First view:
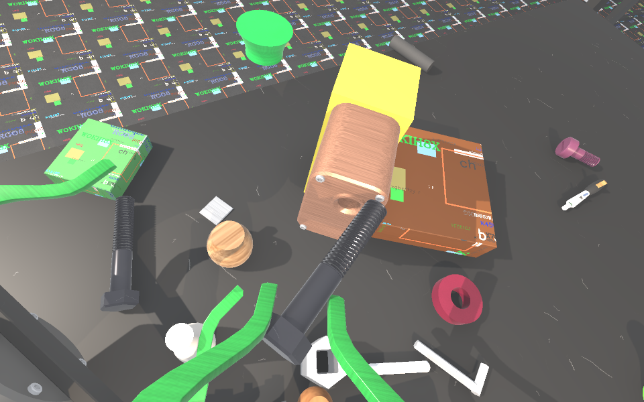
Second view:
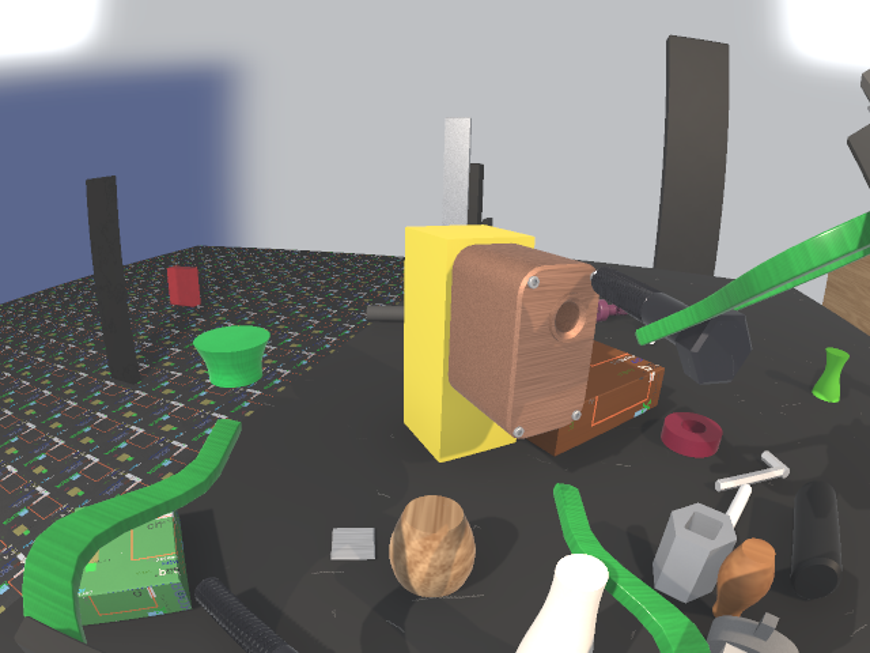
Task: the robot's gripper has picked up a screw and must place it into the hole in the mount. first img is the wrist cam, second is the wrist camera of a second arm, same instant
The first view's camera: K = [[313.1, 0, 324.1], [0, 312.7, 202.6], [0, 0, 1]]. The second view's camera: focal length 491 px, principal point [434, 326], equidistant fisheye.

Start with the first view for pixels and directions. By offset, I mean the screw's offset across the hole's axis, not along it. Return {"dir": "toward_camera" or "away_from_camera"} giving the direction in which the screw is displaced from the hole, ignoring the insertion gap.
{"dir": "toward_camera"}
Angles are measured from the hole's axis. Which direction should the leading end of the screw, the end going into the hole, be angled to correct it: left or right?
left
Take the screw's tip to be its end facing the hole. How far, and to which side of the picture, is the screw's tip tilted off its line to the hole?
20° to the right
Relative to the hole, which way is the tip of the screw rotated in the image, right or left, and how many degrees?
Right, 20 degrees
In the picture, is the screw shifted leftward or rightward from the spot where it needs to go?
It's shifted rightward.
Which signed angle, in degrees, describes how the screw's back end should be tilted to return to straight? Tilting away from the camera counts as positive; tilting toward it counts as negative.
+5°
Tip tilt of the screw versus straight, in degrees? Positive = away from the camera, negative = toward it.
+5°
